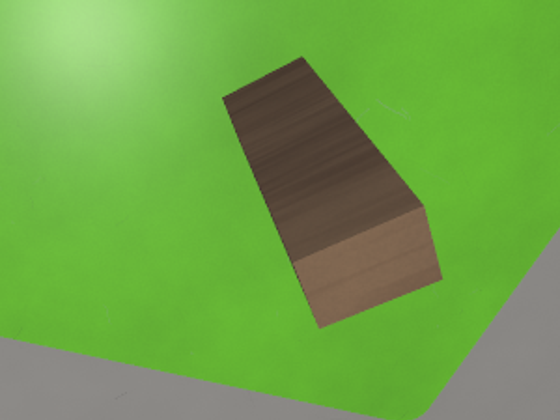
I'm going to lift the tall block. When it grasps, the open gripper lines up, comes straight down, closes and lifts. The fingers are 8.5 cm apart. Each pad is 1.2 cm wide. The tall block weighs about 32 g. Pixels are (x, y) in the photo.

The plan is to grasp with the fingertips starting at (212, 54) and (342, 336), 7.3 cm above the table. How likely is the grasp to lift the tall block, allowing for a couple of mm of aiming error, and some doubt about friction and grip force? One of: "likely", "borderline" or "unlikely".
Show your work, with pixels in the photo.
Way in: clear.
The fingers overlap it by 3.5 cm from their tips.
Width at the pads: 1.8 cm
Once gripped, the pads press on it head-on.
Weight: about 32 g
Center of mass: (309, 169), 1.1 cm horizontally from the middle of where it's gripped
The pads can hold that.
Answer: likely
